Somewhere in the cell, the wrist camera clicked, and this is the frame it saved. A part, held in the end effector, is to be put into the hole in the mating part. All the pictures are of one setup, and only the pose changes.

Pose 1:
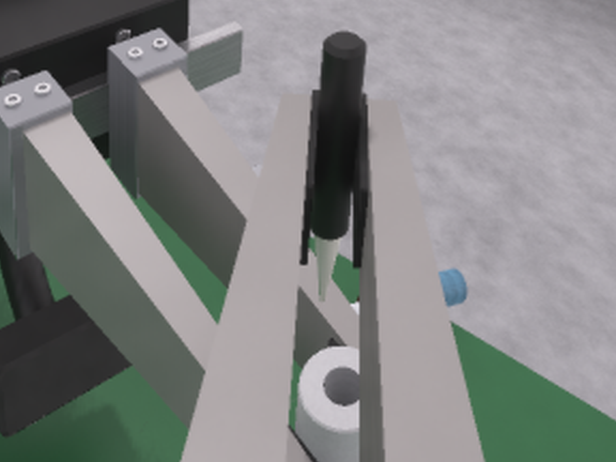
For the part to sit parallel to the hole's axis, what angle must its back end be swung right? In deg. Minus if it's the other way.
0

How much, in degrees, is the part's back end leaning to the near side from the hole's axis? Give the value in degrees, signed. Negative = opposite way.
0

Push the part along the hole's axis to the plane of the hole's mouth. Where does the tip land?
(314, 386)

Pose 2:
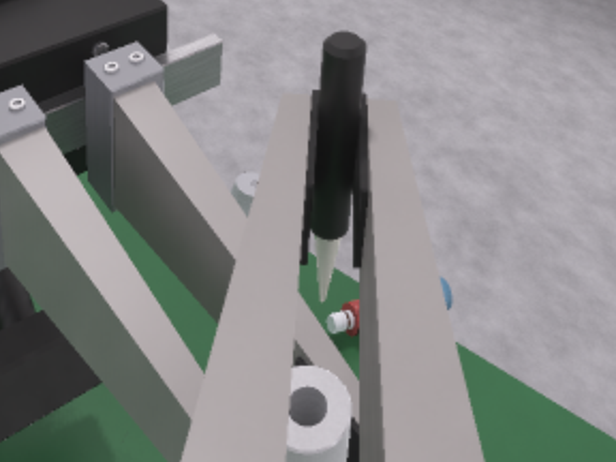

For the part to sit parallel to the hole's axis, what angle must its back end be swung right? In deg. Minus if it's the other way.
0

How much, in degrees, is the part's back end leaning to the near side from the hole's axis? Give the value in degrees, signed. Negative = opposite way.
0

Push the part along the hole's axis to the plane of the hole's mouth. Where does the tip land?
(313, 403)

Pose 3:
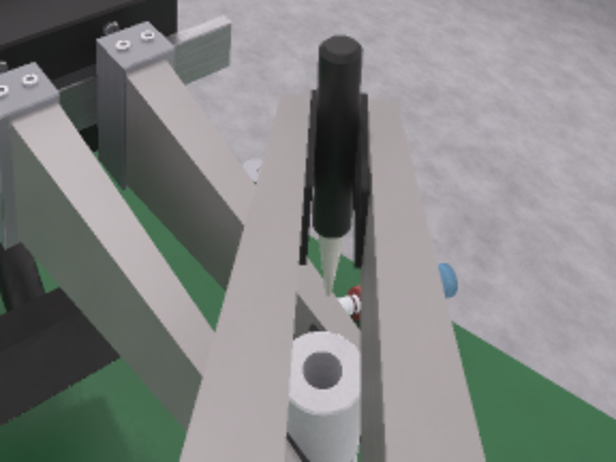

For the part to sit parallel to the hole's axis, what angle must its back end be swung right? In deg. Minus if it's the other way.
2

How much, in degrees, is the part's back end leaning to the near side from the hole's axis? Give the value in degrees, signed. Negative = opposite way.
3

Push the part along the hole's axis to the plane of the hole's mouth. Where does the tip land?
(320, 377)

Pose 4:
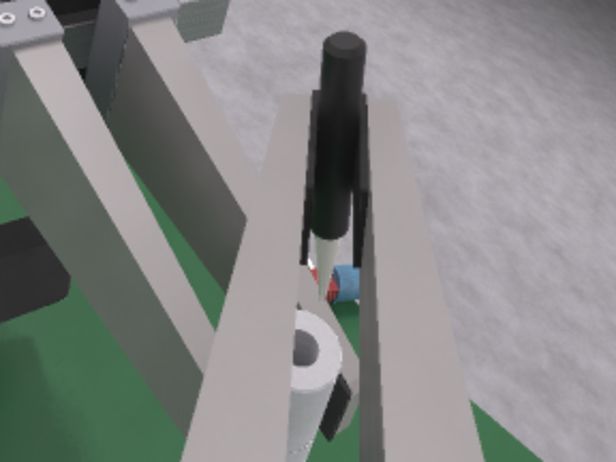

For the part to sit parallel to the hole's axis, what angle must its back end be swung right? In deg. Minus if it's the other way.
10

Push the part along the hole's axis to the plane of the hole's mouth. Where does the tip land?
(296, 373)

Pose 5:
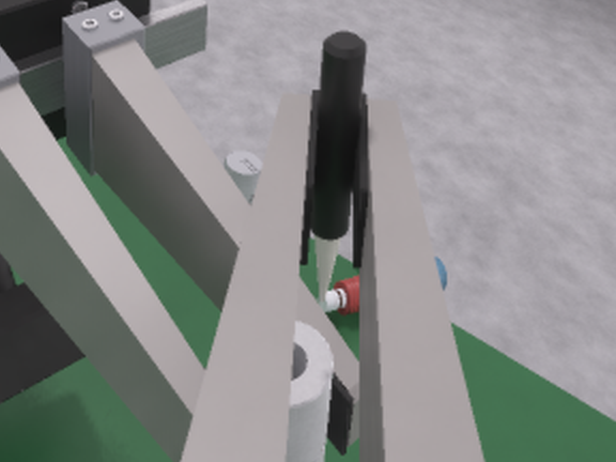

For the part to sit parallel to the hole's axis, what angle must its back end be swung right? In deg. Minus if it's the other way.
0

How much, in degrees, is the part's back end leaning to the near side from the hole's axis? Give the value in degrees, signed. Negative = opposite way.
0

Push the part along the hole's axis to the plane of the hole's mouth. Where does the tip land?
(318, 342)

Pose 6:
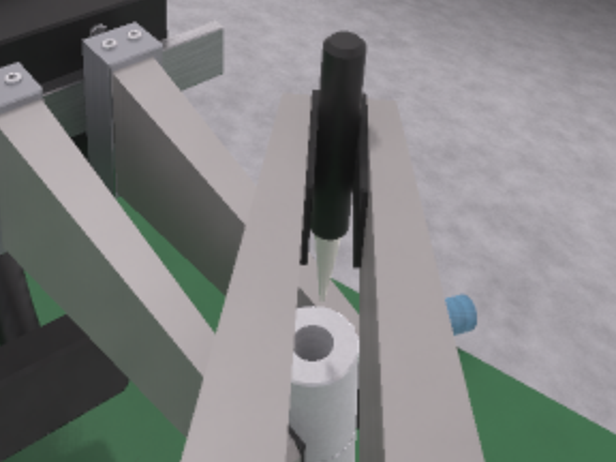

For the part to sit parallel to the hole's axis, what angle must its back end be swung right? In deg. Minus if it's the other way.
-3

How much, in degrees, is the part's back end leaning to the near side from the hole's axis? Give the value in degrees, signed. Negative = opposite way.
4

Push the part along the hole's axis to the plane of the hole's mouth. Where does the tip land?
(321, 339)
